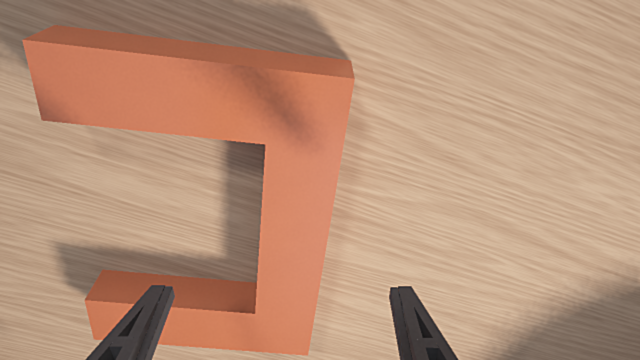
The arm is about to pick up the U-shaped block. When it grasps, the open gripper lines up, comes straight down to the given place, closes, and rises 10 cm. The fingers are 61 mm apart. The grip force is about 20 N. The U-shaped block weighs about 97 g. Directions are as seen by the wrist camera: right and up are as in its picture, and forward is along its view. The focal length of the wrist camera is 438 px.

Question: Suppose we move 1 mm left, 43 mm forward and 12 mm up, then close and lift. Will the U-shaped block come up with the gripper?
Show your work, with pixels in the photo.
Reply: Open fingertips: [208, 229] and [368, 230]
Their height above the table: 7 mm
Way in: clear.
The fingers overlap it by 10 mm from their tips.
Width at the pads: 24 mm
Once gripped, the pads press on it about 5° from head-on.
Weight: about 97 g
Center of mass: [231, 222], 25 mm horizontally from the middle of where it's gripped
The pads can hold that.
Answer: Yes
